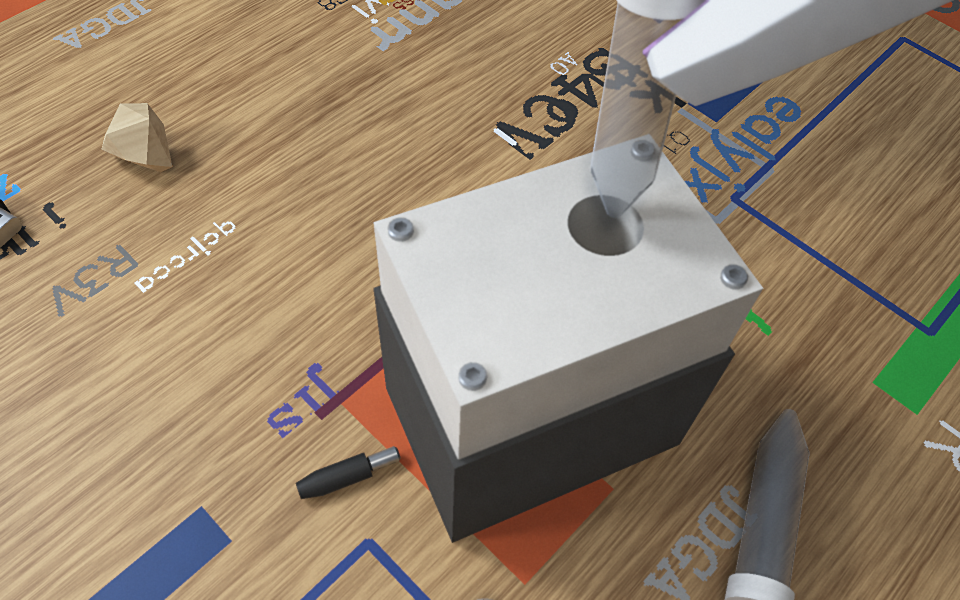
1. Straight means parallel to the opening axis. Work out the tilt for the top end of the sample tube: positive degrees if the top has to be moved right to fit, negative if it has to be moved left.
+3°

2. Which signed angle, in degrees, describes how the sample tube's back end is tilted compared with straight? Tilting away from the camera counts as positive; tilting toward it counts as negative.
+6°

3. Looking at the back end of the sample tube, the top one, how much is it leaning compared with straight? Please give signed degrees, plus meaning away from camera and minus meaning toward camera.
+6°

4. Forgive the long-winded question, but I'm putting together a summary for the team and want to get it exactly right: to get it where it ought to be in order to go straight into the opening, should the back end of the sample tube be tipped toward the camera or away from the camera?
Toward

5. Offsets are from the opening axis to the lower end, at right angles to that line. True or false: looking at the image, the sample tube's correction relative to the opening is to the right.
False

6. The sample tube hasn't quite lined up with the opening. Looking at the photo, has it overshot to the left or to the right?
It has overshot to the right.

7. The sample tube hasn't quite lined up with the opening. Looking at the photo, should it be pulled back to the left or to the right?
It should be pulled back to the left.

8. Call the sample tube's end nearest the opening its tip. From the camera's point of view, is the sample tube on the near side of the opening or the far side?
The far side.
